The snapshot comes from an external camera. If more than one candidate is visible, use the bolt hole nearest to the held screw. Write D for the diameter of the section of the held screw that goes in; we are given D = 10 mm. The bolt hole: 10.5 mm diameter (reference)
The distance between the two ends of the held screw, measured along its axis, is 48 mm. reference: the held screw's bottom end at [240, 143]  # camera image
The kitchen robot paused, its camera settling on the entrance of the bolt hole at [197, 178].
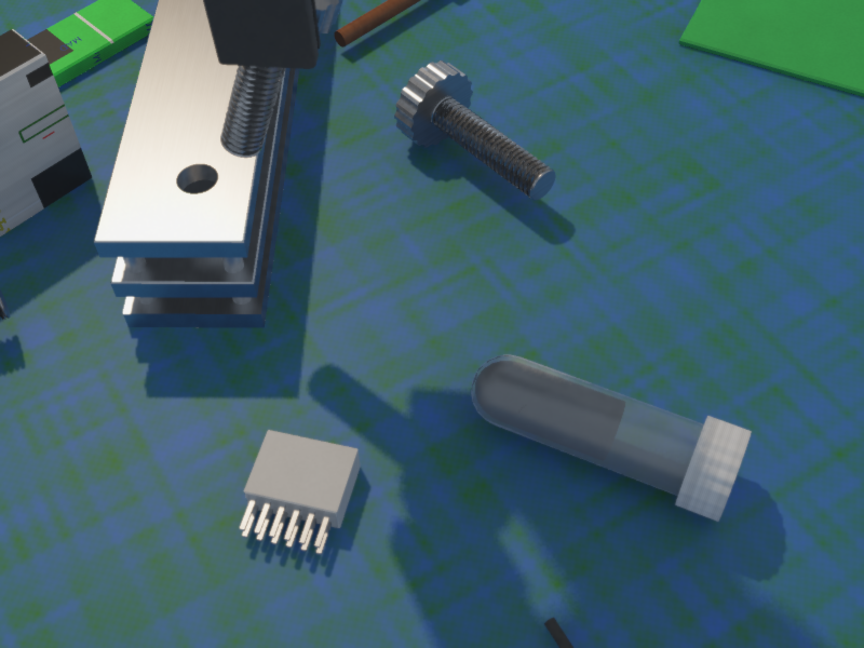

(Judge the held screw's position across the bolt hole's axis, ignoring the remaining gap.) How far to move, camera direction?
8.9 mm away from the camera.
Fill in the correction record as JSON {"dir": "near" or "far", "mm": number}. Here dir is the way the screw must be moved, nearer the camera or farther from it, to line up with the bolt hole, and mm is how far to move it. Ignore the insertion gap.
{"dir": "far", "mm": 8.9}
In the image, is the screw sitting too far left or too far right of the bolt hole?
Right
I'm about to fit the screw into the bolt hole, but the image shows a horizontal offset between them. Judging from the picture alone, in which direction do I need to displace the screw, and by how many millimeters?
Left, 11.9 mm.
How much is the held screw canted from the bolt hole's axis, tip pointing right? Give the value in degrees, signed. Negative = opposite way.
-20
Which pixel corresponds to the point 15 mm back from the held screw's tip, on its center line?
[254, 95]
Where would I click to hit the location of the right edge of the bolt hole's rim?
[218, 174]
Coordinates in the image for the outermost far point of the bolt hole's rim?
[194, 164]
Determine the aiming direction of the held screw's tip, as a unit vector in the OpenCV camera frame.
[-0.32, 0.60, 0.73]
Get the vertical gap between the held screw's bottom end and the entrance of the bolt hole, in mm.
16.6
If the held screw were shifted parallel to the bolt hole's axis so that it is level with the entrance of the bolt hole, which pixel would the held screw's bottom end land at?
[251, 193]
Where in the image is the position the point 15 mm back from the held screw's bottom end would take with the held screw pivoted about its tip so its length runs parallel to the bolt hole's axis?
[230, 94]
